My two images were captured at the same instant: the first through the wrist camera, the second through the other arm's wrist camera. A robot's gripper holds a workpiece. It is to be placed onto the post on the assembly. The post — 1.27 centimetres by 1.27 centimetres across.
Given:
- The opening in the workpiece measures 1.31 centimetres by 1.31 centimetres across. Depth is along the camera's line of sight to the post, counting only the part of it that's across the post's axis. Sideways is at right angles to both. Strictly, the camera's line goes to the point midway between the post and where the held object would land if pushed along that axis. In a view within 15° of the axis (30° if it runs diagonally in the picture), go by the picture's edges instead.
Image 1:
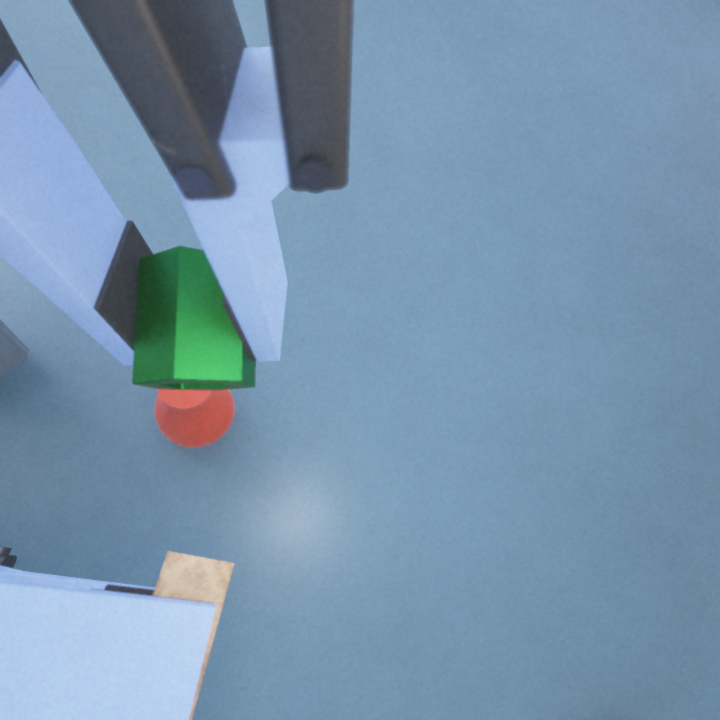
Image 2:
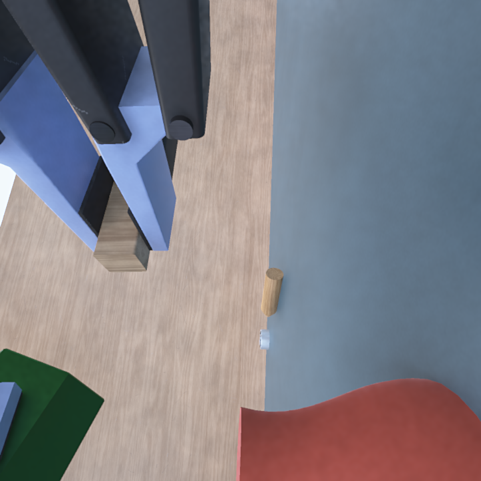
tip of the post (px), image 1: (201, 557)
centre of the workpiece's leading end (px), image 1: (198, 386)
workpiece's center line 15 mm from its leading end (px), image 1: (200, 321)
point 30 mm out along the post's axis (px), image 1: (244, 419)
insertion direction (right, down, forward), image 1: [-0.16, 0.87, -0.46]
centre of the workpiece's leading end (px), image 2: (49, 377)
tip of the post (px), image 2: (121, 263)
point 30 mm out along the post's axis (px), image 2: (98, 367)
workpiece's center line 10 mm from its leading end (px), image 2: (13, 428)
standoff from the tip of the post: 33.5 mm
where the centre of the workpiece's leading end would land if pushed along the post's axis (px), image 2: (89, 245)
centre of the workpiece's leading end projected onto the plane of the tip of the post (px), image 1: (138, 545)
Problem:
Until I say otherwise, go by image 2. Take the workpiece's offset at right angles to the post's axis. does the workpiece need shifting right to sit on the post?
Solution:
yes
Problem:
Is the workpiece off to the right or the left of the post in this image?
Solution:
The left
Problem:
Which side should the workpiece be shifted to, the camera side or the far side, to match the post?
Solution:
The far side, 8.2 mm.
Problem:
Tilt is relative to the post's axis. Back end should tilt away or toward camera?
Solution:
away
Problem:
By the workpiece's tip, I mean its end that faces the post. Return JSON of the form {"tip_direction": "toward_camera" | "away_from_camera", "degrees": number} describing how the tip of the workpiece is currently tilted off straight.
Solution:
{"tip_direction": "away_from_camera", "degrees": 7}
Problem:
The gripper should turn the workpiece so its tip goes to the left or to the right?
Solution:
So the tip goes to the left.
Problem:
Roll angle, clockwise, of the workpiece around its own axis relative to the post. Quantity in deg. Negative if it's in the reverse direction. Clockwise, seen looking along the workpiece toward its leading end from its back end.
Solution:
16
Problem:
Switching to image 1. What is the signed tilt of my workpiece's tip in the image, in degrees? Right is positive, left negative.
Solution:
17°
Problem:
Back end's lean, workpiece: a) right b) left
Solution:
b
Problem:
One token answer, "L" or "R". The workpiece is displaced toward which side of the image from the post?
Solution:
L
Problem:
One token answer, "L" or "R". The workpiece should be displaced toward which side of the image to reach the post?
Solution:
R
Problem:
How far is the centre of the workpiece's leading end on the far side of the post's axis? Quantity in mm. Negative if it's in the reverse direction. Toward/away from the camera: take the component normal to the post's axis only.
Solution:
-3.6
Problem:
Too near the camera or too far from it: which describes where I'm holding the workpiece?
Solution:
Too near the camera.
